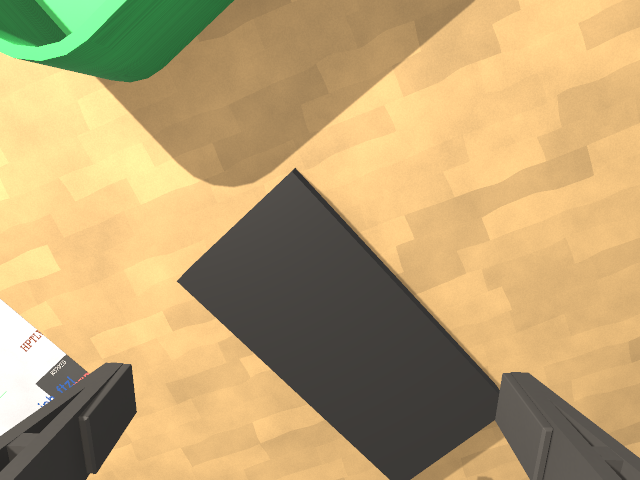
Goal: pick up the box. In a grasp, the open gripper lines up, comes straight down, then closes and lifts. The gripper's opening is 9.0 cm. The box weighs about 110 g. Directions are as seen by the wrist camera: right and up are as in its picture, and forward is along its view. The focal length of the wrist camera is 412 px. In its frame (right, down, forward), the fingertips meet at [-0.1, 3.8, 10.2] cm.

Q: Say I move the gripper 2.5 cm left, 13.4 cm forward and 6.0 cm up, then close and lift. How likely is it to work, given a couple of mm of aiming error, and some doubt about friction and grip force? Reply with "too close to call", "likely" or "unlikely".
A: unlikely

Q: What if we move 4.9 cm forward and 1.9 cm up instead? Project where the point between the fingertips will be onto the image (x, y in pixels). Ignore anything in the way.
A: [317, 290]

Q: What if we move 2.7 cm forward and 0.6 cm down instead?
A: [317, 379]

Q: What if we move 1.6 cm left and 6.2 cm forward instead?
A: [278, 334]

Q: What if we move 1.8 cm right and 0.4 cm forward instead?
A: [386, 386]
